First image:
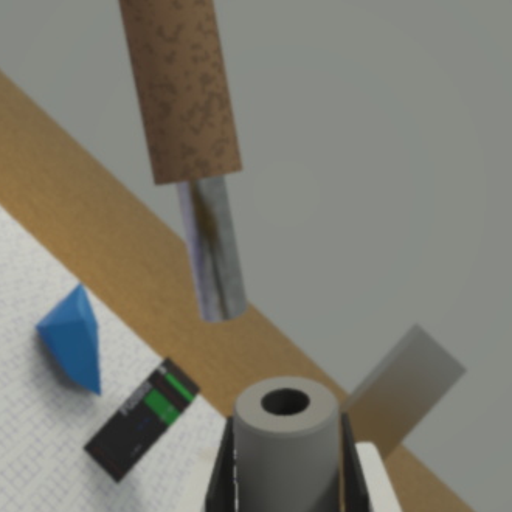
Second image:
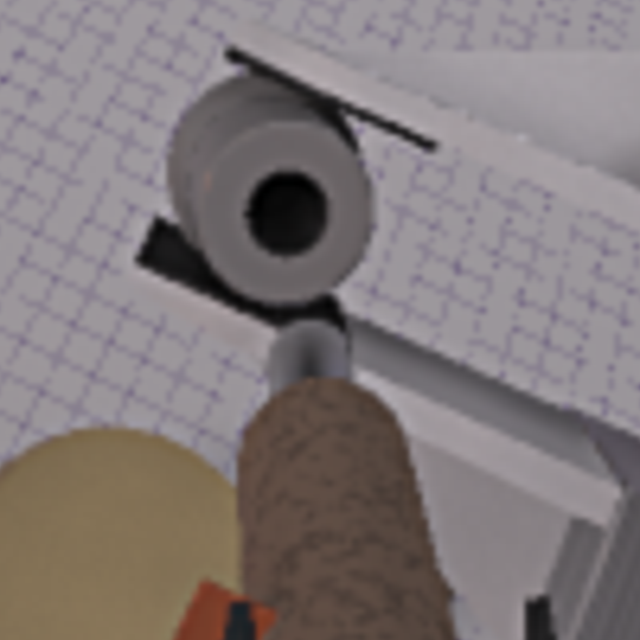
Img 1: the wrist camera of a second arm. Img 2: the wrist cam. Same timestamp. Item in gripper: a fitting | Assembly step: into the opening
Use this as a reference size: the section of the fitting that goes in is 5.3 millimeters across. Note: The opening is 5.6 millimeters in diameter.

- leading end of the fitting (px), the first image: [224, 313]
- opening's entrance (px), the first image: [285, 401]
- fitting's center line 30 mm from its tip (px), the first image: [173, 38]
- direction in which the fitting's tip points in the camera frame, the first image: [0.16, 0.98, 0.10]
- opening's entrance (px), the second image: [287, 213]
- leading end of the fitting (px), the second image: [308, 360]
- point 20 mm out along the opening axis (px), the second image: [319, 269]
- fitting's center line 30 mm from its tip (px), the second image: [342, 599]
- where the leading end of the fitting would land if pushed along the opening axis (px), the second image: [289, 317]
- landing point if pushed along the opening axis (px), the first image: [229, 417]
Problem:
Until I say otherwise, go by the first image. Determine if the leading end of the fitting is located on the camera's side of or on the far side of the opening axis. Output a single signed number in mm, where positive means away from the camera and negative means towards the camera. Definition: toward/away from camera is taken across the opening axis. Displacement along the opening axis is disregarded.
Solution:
-2
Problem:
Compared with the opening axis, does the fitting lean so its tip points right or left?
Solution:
right
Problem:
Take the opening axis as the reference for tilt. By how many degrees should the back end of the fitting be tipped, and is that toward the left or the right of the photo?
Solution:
8°, toward the right.
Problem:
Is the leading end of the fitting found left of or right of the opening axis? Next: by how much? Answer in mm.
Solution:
left, 7 mm
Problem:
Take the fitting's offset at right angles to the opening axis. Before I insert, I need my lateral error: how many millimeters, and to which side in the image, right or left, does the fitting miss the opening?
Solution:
7 mm, left
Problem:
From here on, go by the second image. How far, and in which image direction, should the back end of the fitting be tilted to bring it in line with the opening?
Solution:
3° to the right
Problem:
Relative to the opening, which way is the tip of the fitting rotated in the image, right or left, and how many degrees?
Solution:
Right, 3 degrees
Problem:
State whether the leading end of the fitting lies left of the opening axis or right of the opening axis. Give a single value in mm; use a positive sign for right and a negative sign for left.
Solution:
0
